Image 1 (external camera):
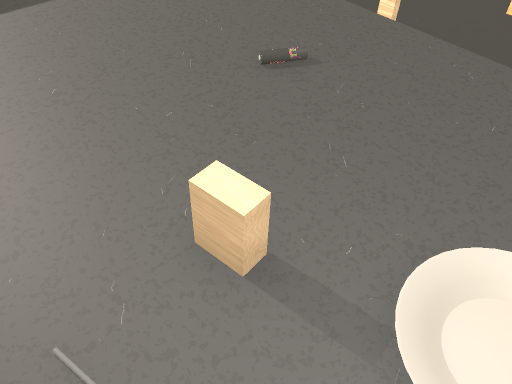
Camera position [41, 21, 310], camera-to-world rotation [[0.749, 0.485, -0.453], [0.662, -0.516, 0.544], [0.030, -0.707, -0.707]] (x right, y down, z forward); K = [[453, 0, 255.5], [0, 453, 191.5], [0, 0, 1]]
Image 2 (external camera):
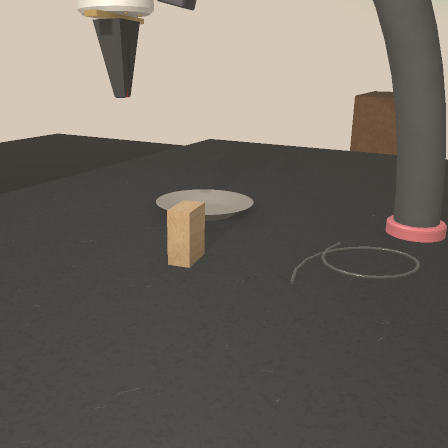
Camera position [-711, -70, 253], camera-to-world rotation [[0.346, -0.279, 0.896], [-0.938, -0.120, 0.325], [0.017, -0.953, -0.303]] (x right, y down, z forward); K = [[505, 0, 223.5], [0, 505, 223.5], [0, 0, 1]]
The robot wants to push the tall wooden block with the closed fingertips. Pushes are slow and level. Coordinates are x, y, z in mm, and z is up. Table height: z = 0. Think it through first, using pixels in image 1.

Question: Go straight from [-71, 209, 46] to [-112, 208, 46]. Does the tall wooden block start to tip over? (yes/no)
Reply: Center of mass: [229, 219]
Path: [298, 238] to [257, 212]
The push is 46 mm up, and the edge of the base is 29 mm past the center of mass.
Tipping takes table friction over about 0.6, and most tables have less.
Answer: no
